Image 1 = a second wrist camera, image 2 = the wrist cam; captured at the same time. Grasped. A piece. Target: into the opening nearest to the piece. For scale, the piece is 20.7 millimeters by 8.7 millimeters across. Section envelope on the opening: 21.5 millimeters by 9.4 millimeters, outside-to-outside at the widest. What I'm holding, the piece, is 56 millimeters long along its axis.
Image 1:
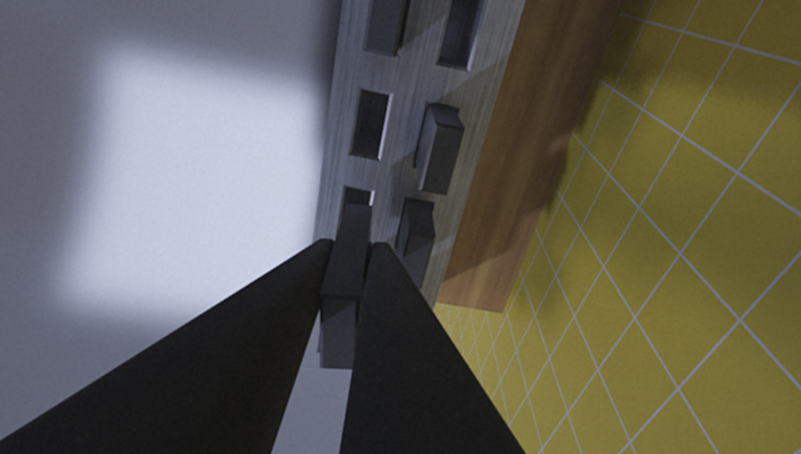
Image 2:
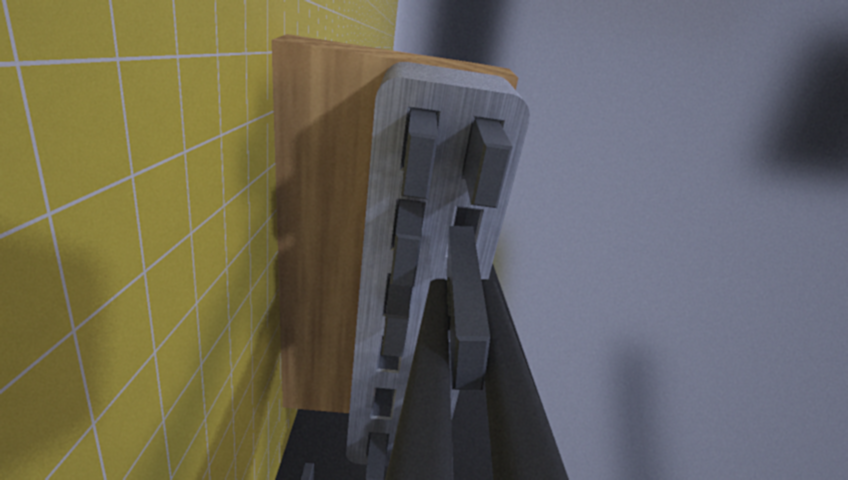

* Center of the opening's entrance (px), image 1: (354, 216)
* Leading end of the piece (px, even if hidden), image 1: (358, 231)
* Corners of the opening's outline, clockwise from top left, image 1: (345, 187), (371, 192), (362, 243), (337, 239)
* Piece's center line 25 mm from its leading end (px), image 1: (351, 267)
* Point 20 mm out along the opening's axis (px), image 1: (347, 242)
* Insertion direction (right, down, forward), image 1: [-0.01, -0.44, 0.90]
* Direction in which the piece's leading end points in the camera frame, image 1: [-0.02, -0.40, 0.91]
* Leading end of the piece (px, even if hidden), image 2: (459, 248)
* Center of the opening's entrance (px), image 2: (464, 233)
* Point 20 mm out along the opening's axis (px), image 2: (468, 261)
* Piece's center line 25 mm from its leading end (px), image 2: (463, 291)
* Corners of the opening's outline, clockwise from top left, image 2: (457, 208), (481, 211), (470, 257), (447, 255)
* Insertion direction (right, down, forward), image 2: [-0.01, -0.50, 0.86]
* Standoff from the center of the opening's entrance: 11.6 mm
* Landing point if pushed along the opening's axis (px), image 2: (457, 233)
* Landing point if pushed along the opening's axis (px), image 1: (361, 217)

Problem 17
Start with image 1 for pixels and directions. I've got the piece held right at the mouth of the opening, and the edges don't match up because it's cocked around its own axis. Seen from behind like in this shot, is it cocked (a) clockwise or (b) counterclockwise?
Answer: b

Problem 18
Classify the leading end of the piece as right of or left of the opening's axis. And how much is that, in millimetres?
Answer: Right, 2.7 mm

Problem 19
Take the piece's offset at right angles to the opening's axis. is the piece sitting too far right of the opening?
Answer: yes

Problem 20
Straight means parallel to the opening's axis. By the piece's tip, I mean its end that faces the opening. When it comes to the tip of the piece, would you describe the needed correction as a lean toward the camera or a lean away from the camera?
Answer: Toward

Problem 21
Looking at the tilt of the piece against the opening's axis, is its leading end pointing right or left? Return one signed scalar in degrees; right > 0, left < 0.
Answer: -0.4

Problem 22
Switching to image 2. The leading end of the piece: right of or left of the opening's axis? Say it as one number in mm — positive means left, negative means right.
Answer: 2.7

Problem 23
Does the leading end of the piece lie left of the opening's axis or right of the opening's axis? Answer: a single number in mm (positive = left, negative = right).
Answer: 2.7
